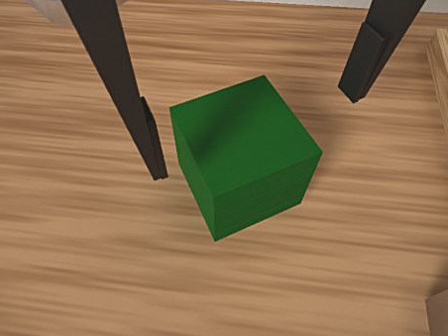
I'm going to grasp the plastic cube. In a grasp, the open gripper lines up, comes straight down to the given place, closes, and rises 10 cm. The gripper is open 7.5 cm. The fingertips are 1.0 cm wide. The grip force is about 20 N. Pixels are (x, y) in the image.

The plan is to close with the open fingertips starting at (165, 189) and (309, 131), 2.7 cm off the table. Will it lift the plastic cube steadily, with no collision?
Yes
